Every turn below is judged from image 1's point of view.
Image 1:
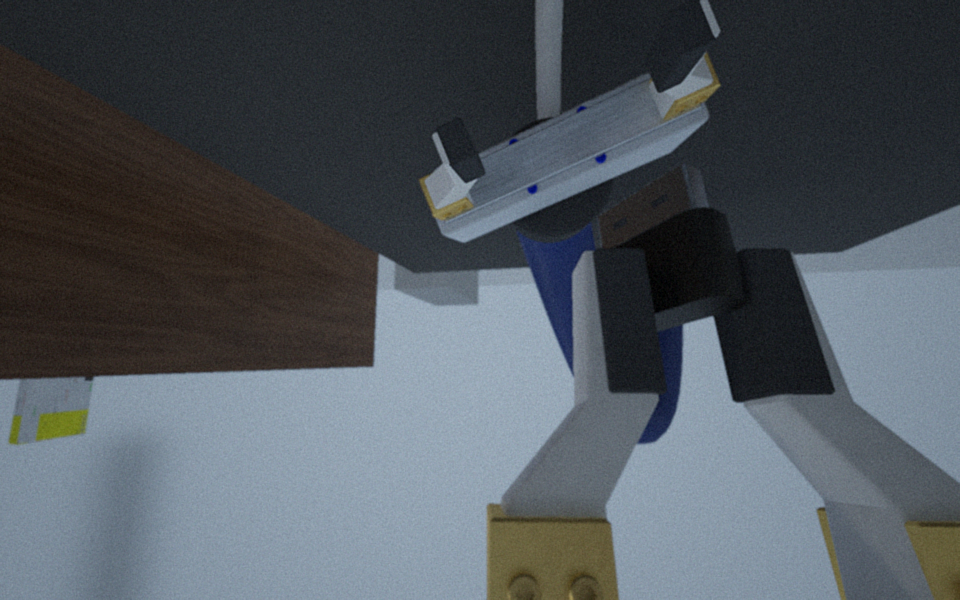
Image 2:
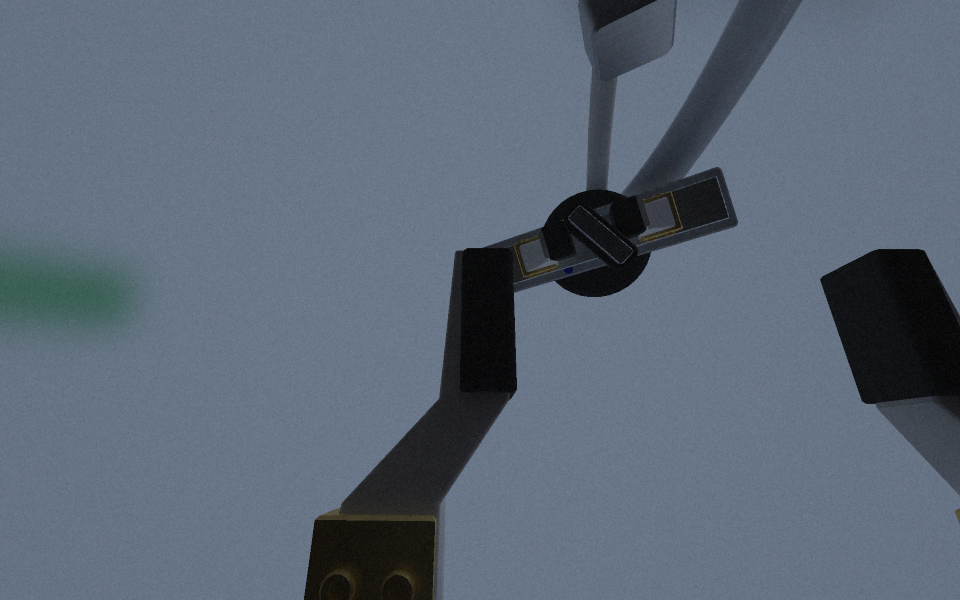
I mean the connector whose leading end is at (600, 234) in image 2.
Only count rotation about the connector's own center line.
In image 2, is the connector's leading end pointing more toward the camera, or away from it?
Toward
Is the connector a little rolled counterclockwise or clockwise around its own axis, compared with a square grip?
Clockwise
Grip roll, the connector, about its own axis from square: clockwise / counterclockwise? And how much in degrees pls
Clockwise, 31 deg
